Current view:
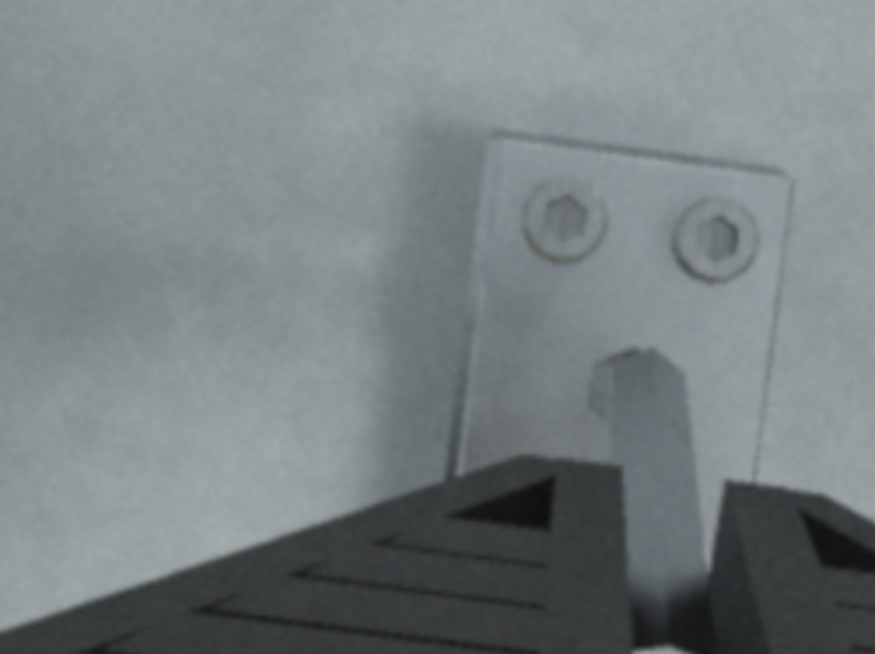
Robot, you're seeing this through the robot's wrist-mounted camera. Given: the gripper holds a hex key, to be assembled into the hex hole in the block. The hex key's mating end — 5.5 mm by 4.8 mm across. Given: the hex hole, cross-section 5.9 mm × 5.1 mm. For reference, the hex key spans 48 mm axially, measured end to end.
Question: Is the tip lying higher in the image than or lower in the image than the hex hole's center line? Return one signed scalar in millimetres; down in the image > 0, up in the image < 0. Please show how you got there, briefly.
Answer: Tip at (645, 385), hex hole at (628, 390)
Gap along the axis ≈ 14.4 mm
Pushed straight in, it lands at (628, 389)
Its miss has a component of 1.0 px up in the image
Scale that way ≈ 13.48 px/mm
Offset = 1.0 / 13.48 = 0.1 mm
Answer: -0.1

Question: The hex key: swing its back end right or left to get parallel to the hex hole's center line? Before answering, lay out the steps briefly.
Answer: Tip at (645, 385)
30 mm back along its center line: (653, 581)
If it were straight, that would be at (701, 371)
The difference has a component of 43.8 px left
At about 20.83 px/mm, that's 43.8 / 20.83 = 2.1 mm
Its back end leans asin(2.1 / 30) = 4° that way, so its tip points right
Answer: Right

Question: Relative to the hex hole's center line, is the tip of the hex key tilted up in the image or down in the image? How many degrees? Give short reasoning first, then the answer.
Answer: Tip at (645, 385)
30 mm back along its center line: (653, 581)
If it were straight, that would be at (701, 371)
The difference has a component of 211.9 px down in the image
At about 20.89 px/mm, that's 211.9 / 20.89 = 10.1 mm
Its back end leans asin(10.1 / 30) = 20° that way, so its tip points up in the image
Answer: Up, 20 deg

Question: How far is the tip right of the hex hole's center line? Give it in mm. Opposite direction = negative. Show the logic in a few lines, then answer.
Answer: Tip at (645, 385), hex hole at (628, 390)
Gap along the axis ≈ 14.4 mm
Pushed straight in, it lands at (628, 389)
Its miss has a component of 0.4 px left
Scale that way ≈ 13.44 px/mm
Offset = 0.4 / 13.44 = 0.0 mm
Answer: 0.0

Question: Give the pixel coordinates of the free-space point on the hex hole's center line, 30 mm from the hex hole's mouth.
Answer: (670, 380)

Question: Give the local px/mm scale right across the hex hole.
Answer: 13.4

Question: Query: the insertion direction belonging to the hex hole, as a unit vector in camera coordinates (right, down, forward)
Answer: [-0.05, -0.02, 1.00]
